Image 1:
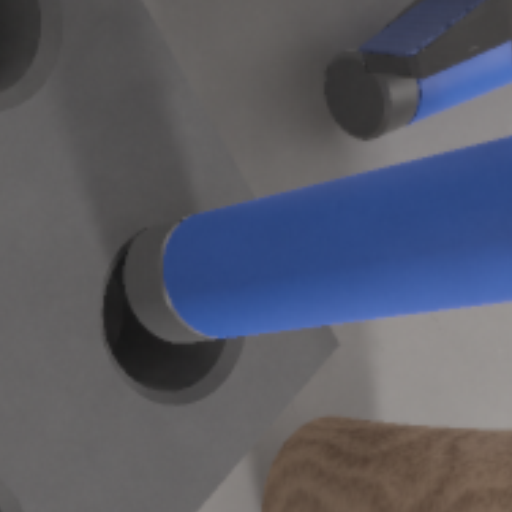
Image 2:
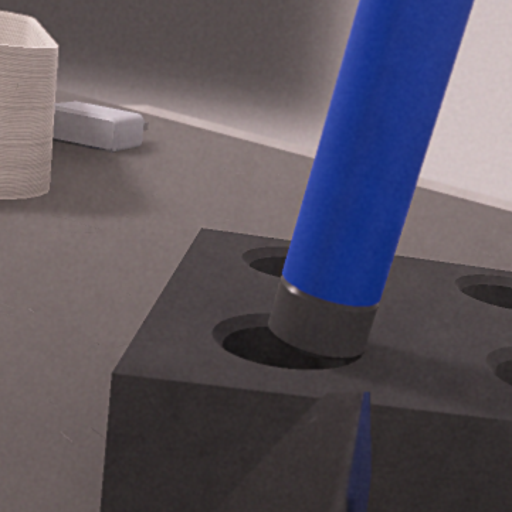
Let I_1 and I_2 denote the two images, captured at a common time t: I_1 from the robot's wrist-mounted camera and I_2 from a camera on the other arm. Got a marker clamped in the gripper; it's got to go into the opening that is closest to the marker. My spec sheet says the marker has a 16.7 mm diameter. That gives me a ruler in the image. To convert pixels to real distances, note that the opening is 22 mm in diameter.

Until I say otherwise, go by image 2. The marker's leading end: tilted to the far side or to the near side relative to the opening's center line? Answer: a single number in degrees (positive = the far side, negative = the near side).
+1.1
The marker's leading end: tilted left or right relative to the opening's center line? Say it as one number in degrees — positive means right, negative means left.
-7.7
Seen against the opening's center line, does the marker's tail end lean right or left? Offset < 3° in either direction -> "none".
right
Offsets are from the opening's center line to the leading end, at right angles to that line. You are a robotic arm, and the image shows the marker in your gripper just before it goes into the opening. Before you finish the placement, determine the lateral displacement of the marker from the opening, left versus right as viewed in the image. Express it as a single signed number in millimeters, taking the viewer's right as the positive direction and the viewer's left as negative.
+4 mm
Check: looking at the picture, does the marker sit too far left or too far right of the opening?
Too far right
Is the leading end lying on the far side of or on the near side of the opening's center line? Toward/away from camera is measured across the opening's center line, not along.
near side
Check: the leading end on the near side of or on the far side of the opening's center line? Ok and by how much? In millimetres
near side, 2 mm
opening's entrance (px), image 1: (177, 315)
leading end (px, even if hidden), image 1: (173, 283)
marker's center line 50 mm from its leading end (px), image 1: (432, 235)
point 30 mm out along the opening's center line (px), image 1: (330, 321)
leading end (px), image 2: (315, 339)
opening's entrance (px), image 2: (289, 339)
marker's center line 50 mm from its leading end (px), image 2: (402, 48)
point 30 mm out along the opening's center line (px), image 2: (313, 166)
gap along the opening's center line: 1 mm
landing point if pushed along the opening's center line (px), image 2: (314, 346)
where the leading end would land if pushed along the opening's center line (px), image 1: (168, 283)
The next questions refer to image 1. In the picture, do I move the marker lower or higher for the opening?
Move it lower in the picture.
